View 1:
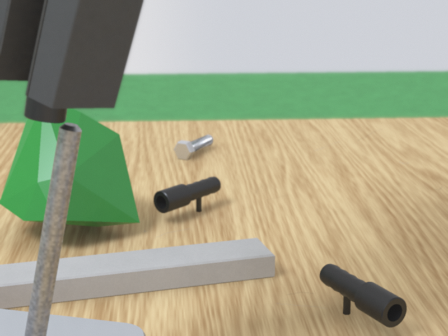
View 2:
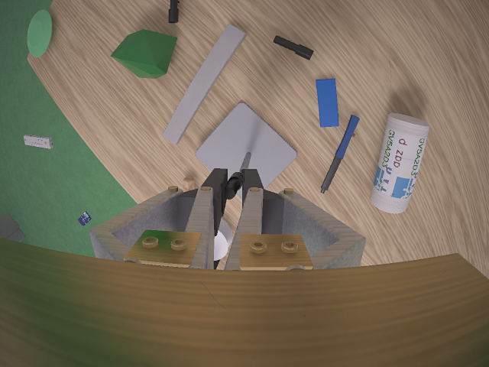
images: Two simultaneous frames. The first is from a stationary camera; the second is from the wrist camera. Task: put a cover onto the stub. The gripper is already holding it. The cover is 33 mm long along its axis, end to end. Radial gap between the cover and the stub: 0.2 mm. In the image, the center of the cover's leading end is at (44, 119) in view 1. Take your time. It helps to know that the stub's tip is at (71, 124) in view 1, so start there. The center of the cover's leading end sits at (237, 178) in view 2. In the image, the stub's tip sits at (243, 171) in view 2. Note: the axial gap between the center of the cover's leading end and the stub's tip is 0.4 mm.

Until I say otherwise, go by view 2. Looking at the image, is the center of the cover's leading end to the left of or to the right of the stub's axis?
Left
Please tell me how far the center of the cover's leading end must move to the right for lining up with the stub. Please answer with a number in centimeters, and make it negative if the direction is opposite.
0.18
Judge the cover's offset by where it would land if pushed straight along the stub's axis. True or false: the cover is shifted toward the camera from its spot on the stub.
False
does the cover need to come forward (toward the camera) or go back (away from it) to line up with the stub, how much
forward, 5.9 mm
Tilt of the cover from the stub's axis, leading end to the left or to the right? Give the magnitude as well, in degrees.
Right, 3°
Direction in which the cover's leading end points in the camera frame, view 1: [-0.17, 0.97, 0.19]
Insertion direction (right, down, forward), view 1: [-0.20, 0.95, 0.23]
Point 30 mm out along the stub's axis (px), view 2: (239, 184)
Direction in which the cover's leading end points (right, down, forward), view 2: [0.12, -0.27, 0.95]
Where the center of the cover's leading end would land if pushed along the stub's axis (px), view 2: (237, 178)
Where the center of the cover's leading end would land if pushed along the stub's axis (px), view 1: (44, 120)
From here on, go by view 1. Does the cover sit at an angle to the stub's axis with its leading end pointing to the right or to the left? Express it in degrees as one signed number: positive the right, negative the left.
2
